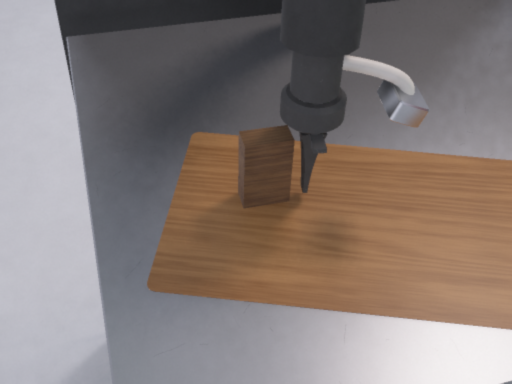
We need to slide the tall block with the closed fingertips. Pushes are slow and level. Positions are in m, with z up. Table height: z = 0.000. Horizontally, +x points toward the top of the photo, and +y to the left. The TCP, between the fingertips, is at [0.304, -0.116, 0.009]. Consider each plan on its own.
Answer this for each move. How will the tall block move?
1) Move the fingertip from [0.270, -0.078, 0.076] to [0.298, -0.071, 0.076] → It starts to tip over.
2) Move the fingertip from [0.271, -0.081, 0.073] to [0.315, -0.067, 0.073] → It starts to tip over.
